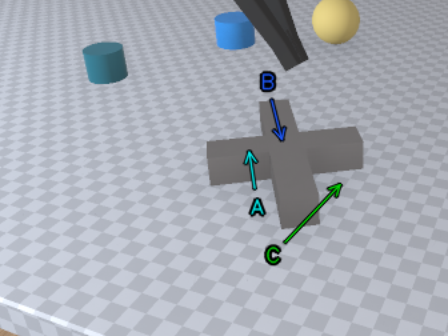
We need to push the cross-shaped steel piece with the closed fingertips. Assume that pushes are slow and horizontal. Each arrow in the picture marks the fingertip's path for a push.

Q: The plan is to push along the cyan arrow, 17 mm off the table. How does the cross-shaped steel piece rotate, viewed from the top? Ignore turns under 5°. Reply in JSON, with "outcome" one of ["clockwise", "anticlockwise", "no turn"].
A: {"outcome": "clockwise"}
